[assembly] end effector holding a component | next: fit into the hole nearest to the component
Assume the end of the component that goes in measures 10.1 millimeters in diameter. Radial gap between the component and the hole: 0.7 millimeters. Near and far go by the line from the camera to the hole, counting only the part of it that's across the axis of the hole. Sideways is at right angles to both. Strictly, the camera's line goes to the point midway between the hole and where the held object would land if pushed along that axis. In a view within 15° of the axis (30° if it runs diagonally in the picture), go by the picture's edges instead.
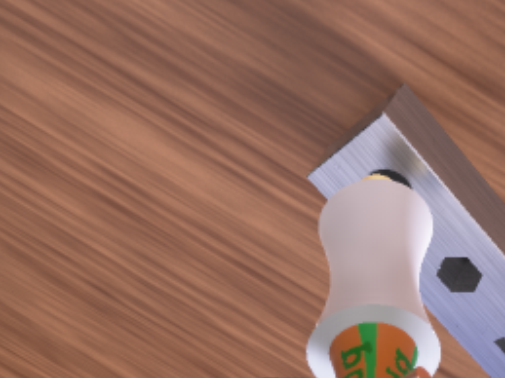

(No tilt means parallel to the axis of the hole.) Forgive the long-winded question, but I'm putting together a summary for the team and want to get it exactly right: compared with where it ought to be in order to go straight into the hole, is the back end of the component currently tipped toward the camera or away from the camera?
Toward
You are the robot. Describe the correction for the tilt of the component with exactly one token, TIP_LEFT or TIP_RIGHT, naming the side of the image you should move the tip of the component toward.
TIP_RIGHT
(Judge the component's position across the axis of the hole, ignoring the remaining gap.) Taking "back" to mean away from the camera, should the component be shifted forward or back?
back
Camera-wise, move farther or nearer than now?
Farther
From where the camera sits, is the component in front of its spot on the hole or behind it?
in front
